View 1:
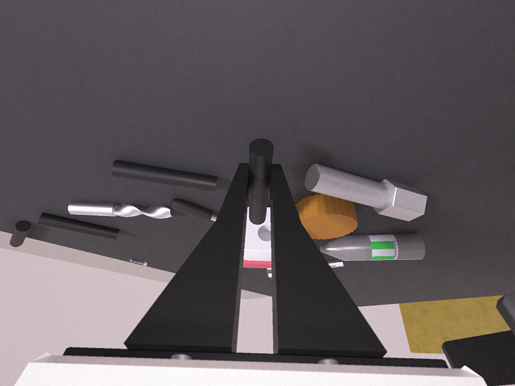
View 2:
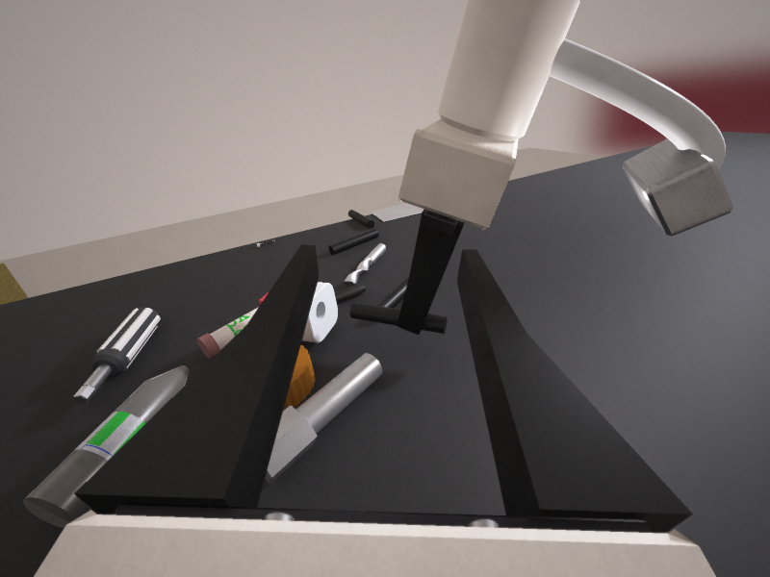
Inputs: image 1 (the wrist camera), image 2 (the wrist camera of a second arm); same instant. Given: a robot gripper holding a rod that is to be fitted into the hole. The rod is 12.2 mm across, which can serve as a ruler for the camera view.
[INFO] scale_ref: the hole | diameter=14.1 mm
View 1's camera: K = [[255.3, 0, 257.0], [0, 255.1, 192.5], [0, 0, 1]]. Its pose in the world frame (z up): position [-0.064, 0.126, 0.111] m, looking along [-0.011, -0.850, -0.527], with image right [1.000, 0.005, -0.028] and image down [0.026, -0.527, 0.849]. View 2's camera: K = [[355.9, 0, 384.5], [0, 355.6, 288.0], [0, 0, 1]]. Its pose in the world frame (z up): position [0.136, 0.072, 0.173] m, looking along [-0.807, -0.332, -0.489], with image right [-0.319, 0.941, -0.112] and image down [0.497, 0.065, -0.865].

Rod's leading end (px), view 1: [257, 217]
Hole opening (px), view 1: [266, 232]
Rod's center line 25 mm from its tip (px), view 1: [258, 197]
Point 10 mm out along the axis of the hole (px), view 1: [267, 227]
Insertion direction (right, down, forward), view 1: [-0.01, 0.53, 0.85]
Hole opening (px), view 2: [320, 310]
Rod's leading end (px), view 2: [353, 310]
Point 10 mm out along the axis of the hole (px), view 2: [332, 311]
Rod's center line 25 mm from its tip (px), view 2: [384, 315]
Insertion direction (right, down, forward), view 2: [-0.94, -0.07, 0.33]
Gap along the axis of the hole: 23.7 mm
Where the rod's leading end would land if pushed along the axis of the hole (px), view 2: [325, 307]
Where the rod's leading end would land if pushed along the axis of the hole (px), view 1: [257, 230]
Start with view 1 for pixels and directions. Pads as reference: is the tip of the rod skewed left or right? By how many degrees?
1° left
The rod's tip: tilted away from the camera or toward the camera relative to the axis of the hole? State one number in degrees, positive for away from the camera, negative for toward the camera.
-3
